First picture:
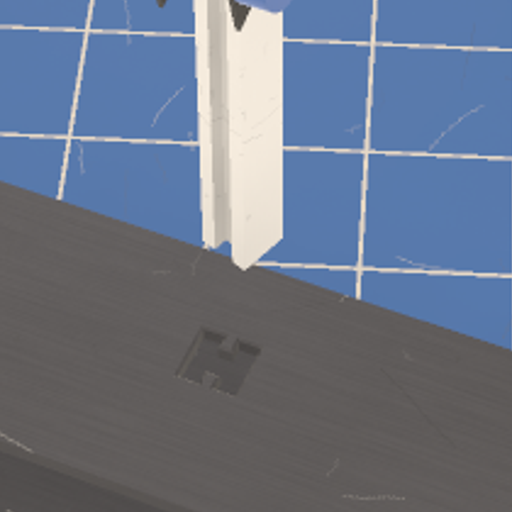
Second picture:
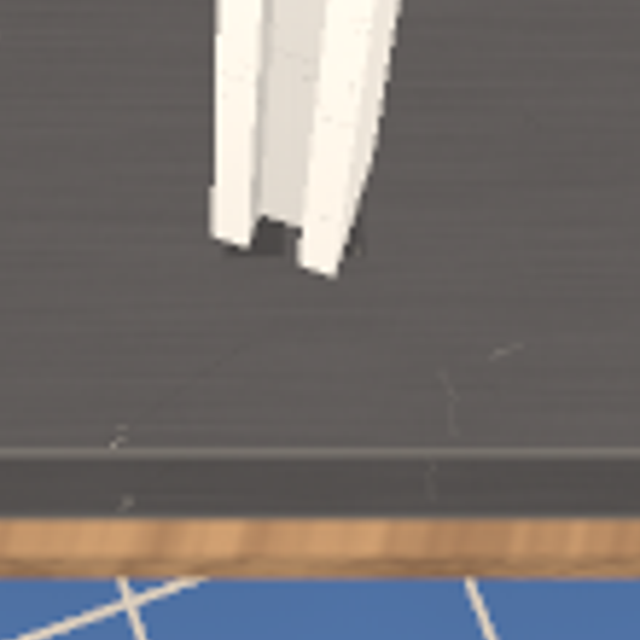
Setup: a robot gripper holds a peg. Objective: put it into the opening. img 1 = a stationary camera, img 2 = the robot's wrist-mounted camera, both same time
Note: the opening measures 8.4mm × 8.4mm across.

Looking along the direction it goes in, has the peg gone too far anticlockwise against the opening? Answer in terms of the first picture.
No

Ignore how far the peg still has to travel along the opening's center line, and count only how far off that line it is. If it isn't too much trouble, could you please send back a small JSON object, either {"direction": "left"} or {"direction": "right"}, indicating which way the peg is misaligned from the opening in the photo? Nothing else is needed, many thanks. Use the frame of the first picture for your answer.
{"direction": "right"}

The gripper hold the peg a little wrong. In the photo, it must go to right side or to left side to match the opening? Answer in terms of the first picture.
Left side

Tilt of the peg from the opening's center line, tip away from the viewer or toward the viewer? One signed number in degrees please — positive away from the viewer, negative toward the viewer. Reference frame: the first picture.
0

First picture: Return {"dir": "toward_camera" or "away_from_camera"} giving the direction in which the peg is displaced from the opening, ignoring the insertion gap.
{"dir": "away_from_camera"}

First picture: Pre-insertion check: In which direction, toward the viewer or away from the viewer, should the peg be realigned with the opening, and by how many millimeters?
Toward the viewer, 5.7 mm
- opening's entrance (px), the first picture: (219, 360)
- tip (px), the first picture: (243, 239)
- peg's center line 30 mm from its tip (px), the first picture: (239, 81)
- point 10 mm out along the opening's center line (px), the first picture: (217, 314)
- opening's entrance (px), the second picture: (294, 191)
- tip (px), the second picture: (292, 198)
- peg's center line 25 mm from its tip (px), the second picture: (309, 34)
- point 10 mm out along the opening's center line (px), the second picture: (299, 138)
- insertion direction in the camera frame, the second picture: [0.00, 0.50, 0.87]
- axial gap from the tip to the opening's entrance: 18.1 mm
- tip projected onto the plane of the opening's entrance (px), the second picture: (283, 291)
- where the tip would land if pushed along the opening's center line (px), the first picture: (244, 325)
